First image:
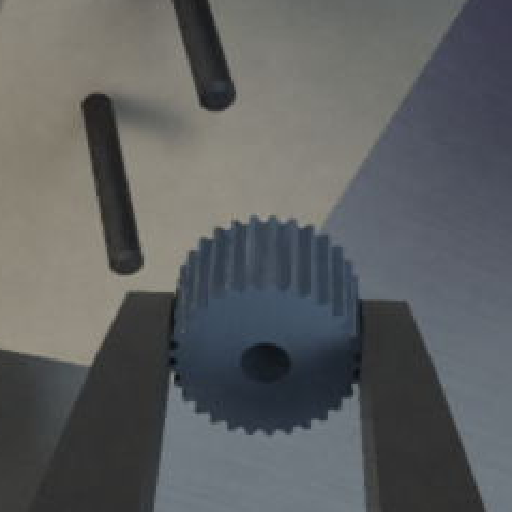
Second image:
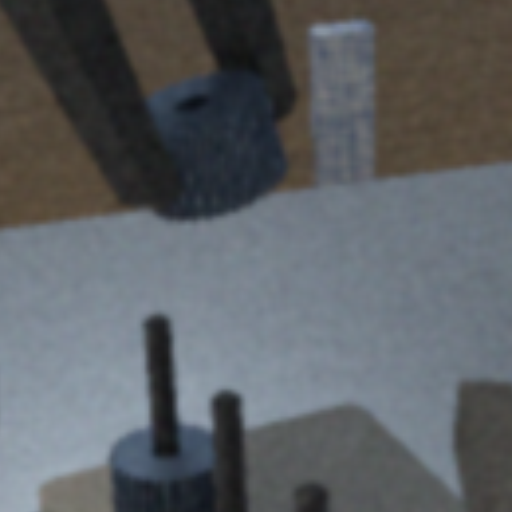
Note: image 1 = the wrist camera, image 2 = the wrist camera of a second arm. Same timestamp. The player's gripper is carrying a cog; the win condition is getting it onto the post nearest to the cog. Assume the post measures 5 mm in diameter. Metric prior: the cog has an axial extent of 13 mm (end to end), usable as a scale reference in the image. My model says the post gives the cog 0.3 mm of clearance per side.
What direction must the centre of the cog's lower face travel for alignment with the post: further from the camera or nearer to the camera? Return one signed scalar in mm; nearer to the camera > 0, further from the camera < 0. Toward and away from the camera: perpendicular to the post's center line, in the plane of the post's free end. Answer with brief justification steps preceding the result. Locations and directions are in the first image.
The first image: leading end at (267,291), post at (218,100)
The second image: leading end at (220,185), post at (226,394)
Let g be the gap along the axis, d the offset away from the first image's camera, and s the offset to the right in the first image
s ≈ -0.6 mm
In the first image it looks 22.6 mm out along the axis: 0.61 g + 0.79 d = 22.6
In the second image it looks 30.5 mm out along the axis: 0.88 g - 0.24 d + 0.41 s = 30.5
Solving: g = 35.3 mm, d = 1.3 mm
Answer: +1.3

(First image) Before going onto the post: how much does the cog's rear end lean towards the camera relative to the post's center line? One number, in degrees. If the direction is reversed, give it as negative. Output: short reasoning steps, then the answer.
If it were straight, the cog would be seen about 45° from end-on
It's seen about 35° from end-on
Its rear end leans 45 - 35 = 10° nearer to the camera, so its leading end points further from the camera
Answer: +10

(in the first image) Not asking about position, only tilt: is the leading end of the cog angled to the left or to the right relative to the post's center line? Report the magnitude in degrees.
10 degrees right
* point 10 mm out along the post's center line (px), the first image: (231,147)
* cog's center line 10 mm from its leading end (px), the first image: (266,344)
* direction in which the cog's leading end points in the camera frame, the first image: [0.01, -0.59, 0.81]
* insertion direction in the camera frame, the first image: [-0.20, -0.69, 0.69]
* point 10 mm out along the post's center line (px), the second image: (223,337)
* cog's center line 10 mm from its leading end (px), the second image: (199,124)
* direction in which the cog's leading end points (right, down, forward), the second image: [0.29, 0.81, 0.51]
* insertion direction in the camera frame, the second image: [0.05, 0.88, 0.48]
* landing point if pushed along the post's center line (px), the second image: (231,398)
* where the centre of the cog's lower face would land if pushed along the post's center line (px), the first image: (216,109)
